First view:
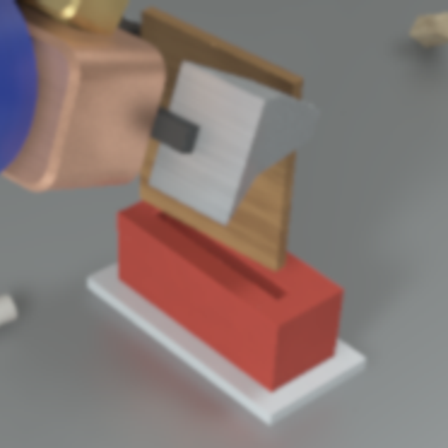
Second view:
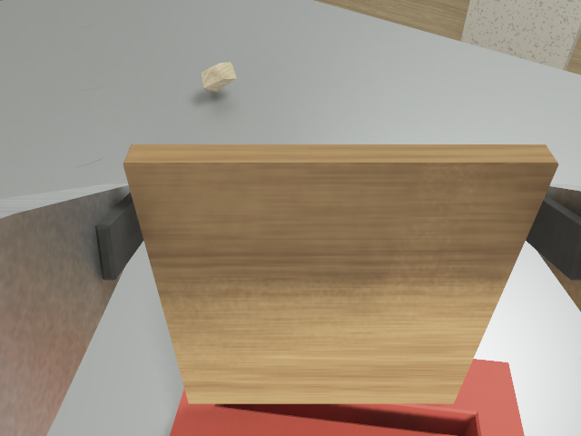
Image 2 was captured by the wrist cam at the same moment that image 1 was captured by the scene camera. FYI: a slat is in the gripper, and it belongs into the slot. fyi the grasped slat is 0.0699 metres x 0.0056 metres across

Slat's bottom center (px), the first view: (210, 231)
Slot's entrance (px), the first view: (220, 251)
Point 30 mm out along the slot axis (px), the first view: (224, 184)
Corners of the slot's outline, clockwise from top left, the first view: (154, 212), (166, 206), (290, 292), (277, 298)
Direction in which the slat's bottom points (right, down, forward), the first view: [-0.04, 0.66, 0.75]
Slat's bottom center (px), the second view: (320, 394)
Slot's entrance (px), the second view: (344, 409)
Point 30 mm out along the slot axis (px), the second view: (353, 346)
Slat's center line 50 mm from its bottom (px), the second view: (330, 268)
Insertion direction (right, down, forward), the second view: [0.00, 0.74, 0.67]
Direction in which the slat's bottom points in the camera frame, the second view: [0.00, 0.74, 0.67]
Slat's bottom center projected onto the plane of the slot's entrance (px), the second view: (319, 404)
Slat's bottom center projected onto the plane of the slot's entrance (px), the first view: (210, 242)

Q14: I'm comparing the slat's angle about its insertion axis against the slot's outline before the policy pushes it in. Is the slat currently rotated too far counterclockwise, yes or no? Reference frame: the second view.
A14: Yes.

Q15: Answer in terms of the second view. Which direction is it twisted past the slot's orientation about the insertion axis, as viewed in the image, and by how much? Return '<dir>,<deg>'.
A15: counterclockwise,7.3

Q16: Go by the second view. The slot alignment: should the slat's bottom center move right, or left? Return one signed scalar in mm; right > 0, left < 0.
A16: 6.7

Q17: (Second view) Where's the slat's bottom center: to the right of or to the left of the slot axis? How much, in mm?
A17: Left, 6.7 mm
